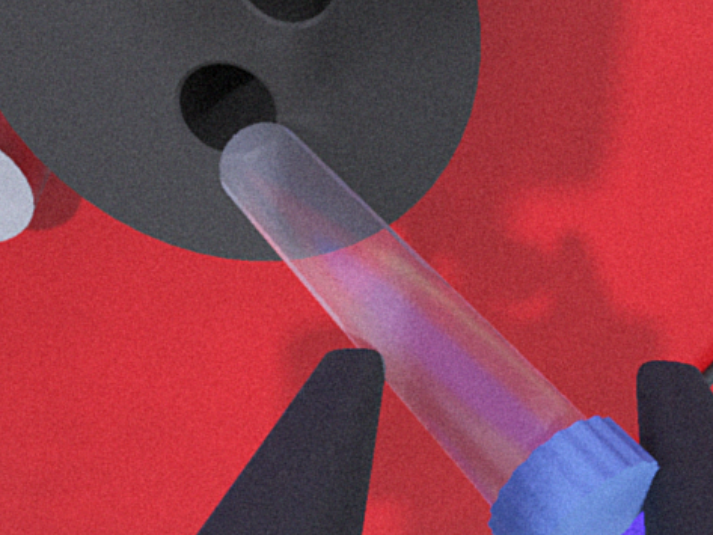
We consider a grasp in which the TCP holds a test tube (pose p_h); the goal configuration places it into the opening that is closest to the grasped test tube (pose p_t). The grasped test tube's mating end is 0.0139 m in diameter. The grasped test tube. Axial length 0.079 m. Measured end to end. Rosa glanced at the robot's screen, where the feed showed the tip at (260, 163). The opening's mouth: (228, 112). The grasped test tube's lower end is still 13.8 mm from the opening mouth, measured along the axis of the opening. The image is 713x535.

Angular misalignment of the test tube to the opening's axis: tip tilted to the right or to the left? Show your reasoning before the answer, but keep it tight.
Tip at (260, 163)
50 mm back along its center line: (438, 354)
If it were straight, that would be at (251, 392)
The difference has a component of 184.3 px to the right
At about 8.74 px/mm, that's 184.3 / 8.74 = 21.1 mm
Its back end leans asin(21.1 / 50) = 25° that way, so its tip points to the left
Answer: left

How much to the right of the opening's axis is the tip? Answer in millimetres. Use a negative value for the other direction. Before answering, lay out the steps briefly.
Tip at (260, 163), opening at (228, 112)
Gap along the axis ≈ 13.8 mm
Pushed straight in, it lands at (262, 122)
Its miss has a component of 34.6 px to the right
Scale that way ≈ 6.44 px/mm
Offset = 34.6 / 6.44 = 5.4 mm
Answer: 5.4

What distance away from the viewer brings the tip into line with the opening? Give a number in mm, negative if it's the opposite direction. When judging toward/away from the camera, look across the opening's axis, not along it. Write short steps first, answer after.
Tip at (260, 163), opening at (228, 112)
Gap along the axis ≈ 13.8 mm
Pushed straight in, it lands at (262, 122)
Its miss has a component of 3.0 px away from the viewer
Scale that way ≈ 5.74 px/mm
Offset = 3.0 / 5.74 = 0.5 mm
Answer: -0.5
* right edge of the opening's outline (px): (276, 122)
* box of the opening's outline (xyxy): [179, 65, 276, 155]
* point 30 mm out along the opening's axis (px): (218, 211)
